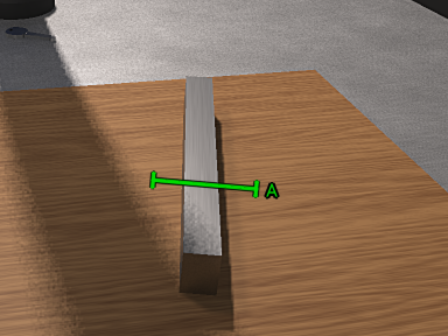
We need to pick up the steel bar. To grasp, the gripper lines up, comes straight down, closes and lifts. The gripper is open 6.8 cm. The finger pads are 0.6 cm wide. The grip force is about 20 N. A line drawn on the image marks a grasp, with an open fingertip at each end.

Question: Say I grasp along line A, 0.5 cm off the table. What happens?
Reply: It's held firmly, and lifts cleanly.
